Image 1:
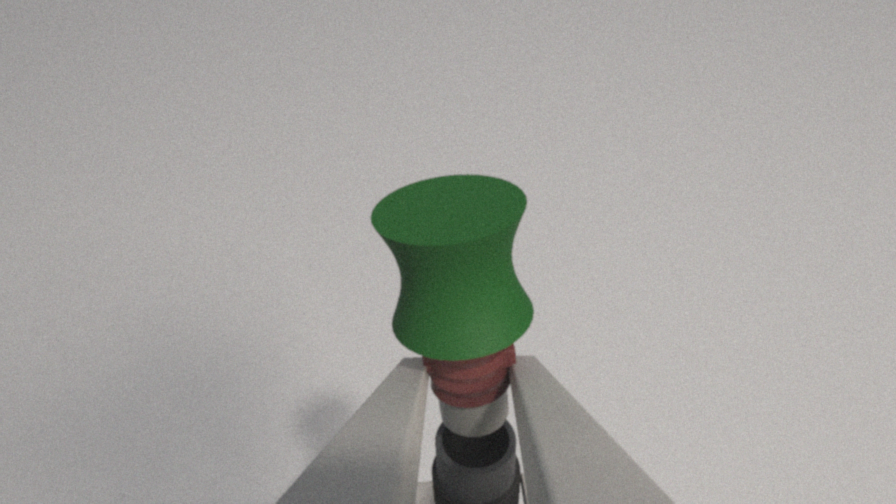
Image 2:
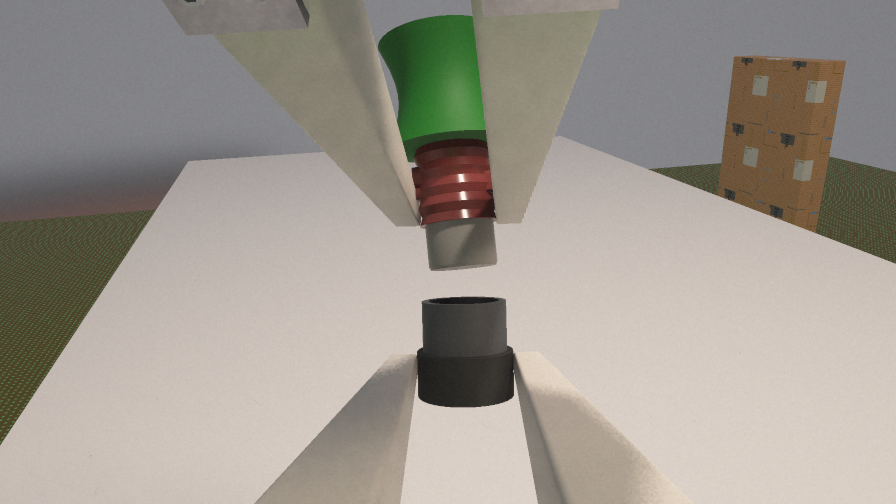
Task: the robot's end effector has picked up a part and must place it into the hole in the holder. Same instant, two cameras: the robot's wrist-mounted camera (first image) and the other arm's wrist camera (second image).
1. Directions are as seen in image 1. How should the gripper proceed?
Swing the part's rear end 5° right and 5° closer to the camera, pivoting on its leading end. Move the part 1.9 mm closer to the camera. Then guide it straight in.
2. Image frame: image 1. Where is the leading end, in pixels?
(475, 412)
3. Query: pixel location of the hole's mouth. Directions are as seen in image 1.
(475, 439)
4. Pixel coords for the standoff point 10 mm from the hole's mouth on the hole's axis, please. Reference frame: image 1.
(475, 413)
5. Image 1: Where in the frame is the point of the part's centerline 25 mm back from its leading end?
(464, 334)
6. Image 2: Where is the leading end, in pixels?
(463, 267)
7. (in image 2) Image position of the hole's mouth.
(463, 300)
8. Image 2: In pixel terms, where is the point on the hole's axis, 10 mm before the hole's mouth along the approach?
(462, 260)
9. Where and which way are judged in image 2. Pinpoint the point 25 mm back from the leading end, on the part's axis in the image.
(453, 171)
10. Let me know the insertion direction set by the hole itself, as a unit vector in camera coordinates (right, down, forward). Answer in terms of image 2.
[0.02, 1.00, 0.02]
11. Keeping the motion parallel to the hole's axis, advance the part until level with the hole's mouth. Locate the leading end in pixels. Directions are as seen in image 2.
(464, 299)
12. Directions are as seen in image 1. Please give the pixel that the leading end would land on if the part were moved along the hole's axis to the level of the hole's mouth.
(475, 433)
